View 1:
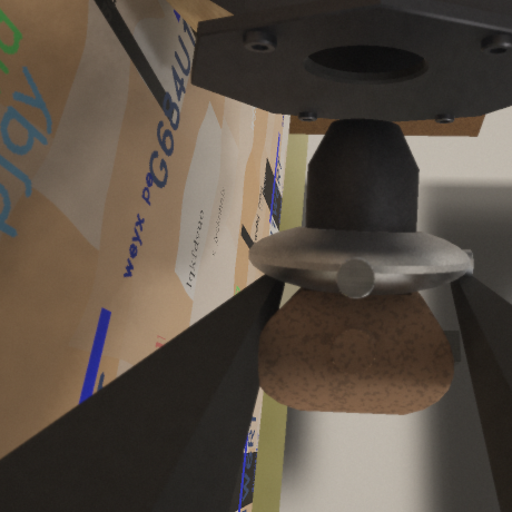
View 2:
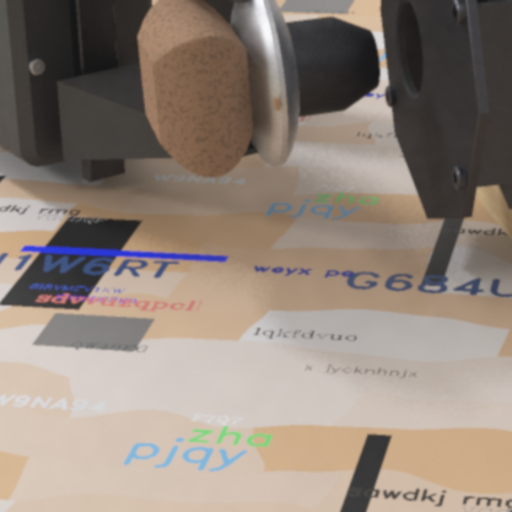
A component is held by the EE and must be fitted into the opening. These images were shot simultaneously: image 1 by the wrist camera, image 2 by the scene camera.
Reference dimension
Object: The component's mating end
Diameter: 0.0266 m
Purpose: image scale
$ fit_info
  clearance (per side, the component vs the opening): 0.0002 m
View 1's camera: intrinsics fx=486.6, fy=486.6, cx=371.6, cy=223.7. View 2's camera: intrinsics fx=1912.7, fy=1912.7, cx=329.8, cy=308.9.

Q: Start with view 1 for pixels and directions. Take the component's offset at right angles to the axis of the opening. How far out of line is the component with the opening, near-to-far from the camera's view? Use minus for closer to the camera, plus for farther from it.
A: +5 mm
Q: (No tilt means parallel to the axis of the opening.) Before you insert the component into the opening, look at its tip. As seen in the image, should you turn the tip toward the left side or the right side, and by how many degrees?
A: The left side, 2 degrees
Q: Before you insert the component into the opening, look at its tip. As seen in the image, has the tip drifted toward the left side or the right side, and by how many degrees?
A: The right side, 2 degrees
